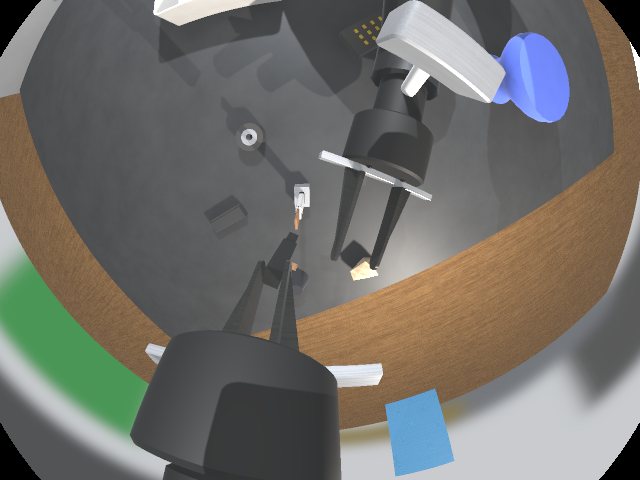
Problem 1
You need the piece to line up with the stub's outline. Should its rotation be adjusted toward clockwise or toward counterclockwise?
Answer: It should be adjusted toward counterclockwise.

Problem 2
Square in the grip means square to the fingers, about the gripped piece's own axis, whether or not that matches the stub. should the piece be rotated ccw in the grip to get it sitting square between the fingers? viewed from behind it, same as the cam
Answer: yes

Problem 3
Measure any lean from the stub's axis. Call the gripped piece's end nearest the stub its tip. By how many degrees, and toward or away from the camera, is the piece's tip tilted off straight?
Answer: 6 degrees, away from the camera.

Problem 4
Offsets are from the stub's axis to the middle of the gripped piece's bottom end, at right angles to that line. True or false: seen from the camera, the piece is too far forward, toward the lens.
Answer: False

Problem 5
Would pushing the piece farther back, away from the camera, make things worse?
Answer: Yes

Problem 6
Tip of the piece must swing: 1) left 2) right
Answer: 1

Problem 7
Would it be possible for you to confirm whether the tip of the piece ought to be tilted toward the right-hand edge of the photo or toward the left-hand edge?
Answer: It ought to be tilted toward the left-hand edge.
